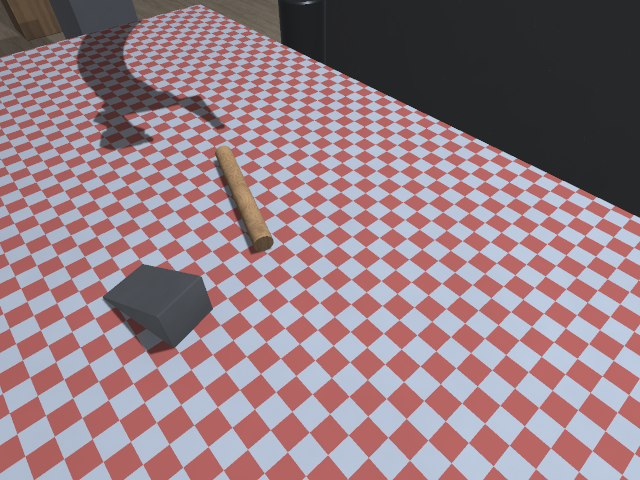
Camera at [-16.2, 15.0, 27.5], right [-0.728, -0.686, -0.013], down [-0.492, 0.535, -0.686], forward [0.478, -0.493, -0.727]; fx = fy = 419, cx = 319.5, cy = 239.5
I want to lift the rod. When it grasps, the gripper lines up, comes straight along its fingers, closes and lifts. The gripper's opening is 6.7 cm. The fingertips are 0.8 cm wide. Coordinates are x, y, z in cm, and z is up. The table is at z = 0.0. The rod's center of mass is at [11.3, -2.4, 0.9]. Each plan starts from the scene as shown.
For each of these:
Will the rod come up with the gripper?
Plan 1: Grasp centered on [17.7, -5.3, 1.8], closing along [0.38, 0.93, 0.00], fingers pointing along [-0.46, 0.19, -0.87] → No
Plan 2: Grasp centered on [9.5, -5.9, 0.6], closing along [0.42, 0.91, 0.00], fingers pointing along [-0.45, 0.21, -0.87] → No
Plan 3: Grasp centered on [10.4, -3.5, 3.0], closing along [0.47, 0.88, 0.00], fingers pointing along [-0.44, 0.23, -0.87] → No
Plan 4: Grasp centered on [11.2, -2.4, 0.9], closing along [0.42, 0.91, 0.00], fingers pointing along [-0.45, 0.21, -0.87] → Yes
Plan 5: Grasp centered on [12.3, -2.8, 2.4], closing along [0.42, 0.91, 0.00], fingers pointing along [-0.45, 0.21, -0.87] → No
